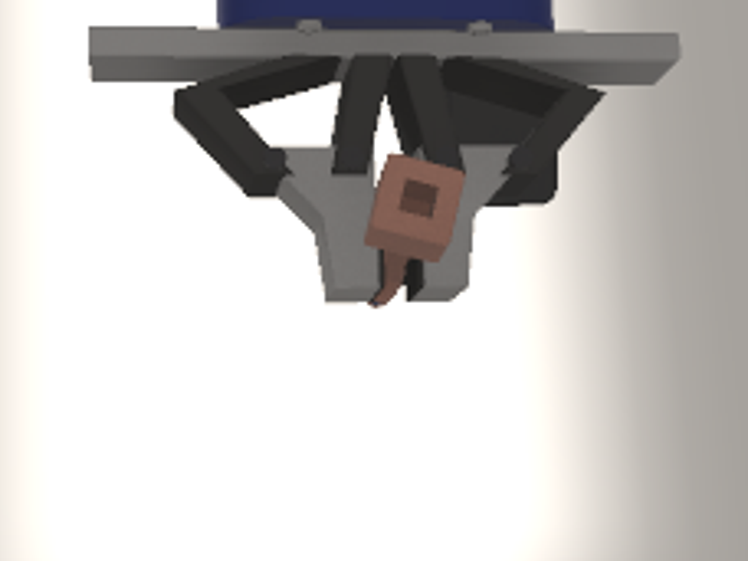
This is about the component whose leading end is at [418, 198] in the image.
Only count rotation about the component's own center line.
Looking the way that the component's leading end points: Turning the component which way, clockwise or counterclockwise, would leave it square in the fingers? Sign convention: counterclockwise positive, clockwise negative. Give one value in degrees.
-16
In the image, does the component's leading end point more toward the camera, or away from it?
Toward
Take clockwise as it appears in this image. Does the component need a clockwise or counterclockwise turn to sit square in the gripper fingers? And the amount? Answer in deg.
16° counterclockwise
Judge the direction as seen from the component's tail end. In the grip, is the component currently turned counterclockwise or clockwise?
Counterclockwise
